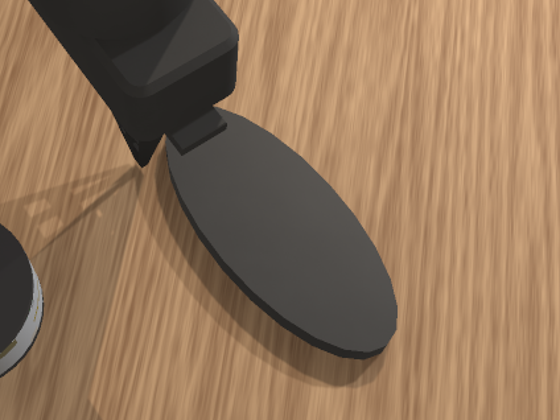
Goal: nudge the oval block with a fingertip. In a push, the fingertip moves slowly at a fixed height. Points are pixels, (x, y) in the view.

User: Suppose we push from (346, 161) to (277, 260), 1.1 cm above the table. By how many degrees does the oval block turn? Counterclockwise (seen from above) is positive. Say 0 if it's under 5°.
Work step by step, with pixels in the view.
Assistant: In the view, it goes mostly down.
The center of mass is at (276, 227).
The push's line passes right of the center of mass.
Pushing down, right of the center of mass, turns it clockwise.
Answer: -25
